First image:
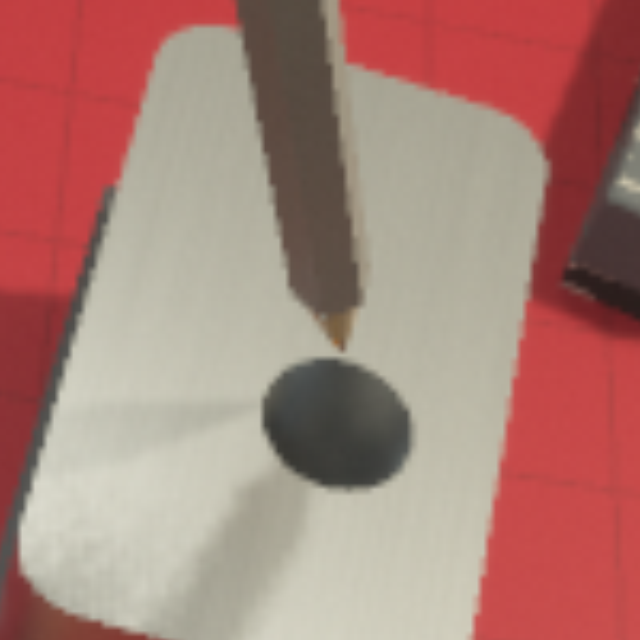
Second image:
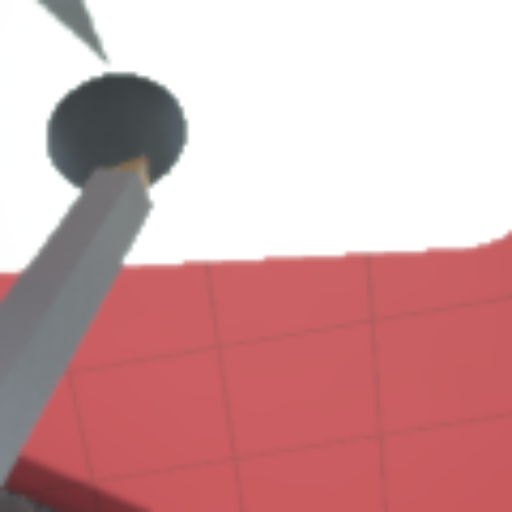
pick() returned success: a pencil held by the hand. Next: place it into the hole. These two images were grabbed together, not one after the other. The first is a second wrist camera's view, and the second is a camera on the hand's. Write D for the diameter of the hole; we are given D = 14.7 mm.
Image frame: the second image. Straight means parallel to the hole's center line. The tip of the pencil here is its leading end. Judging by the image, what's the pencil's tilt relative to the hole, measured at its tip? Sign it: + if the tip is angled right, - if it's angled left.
12°
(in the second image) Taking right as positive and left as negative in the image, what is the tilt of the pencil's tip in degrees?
12°
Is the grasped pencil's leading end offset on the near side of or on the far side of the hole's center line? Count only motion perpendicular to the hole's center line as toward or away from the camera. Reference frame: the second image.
near side
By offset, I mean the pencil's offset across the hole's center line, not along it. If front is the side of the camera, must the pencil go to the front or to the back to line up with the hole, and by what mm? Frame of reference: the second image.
To the back, 2.0 mm.
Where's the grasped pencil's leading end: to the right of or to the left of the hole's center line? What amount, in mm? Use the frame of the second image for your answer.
right, 2.2 mm
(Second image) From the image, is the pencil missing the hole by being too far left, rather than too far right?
No
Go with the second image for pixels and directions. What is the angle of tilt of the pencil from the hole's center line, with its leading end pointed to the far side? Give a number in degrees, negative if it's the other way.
18
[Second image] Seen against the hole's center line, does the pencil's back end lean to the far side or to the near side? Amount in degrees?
near side, 18°
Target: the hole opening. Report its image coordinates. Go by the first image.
(337, 423)
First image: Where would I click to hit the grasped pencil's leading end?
(341, 348)
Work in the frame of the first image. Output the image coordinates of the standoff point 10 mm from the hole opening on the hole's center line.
(365, 364)
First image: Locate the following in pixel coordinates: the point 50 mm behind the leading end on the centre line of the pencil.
(299, 81)
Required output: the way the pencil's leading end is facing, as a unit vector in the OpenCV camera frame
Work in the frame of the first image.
[0.06, 0.33, 0.94]
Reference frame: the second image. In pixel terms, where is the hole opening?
(116, 136)
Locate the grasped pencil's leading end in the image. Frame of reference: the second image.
(143, 160)
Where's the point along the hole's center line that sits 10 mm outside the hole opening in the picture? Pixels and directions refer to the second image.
(125, 187)
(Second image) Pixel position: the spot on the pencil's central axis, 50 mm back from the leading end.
(21, 351)
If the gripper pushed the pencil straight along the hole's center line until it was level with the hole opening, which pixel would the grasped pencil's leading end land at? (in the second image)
(134, 115)
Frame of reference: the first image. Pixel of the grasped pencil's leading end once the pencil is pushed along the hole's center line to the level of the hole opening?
(317, 401)
